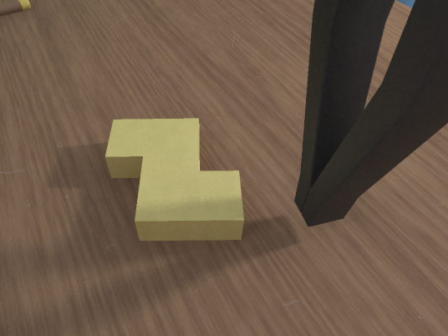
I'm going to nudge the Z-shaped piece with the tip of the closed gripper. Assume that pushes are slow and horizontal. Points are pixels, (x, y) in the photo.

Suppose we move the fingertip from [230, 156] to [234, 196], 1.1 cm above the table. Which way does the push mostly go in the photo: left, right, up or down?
down

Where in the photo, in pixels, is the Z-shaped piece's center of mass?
[171, 174]

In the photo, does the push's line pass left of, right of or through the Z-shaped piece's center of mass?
Right of it

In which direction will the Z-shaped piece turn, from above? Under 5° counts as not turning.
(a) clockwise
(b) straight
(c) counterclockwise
a
